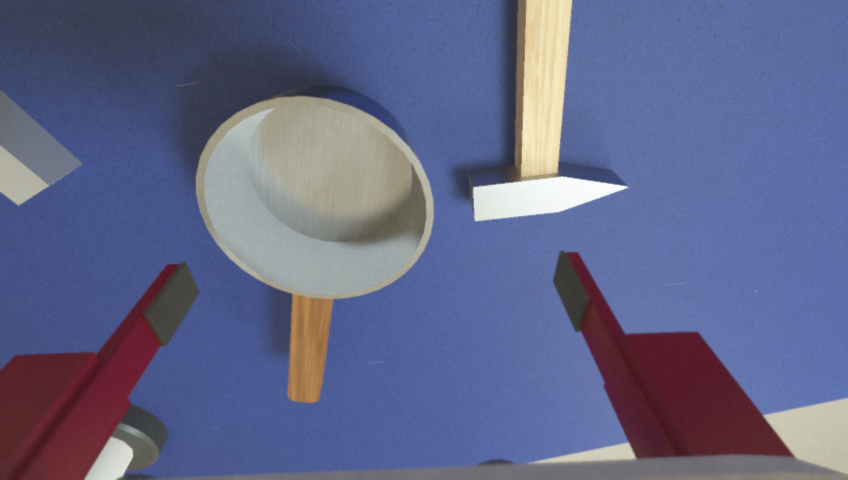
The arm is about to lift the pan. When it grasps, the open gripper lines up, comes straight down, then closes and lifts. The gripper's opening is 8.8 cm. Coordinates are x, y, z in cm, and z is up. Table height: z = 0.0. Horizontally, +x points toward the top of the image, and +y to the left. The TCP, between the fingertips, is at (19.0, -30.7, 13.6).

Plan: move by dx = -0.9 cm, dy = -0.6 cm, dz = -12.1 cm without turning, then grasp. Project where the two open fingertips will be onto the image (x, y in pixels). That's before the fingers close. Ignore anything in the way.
(316, 133) and (491, 129)

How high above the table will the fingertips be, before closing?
1.5 cm

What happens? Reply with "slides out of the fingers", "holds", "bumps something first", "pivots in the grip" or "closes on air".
pivots in the grip
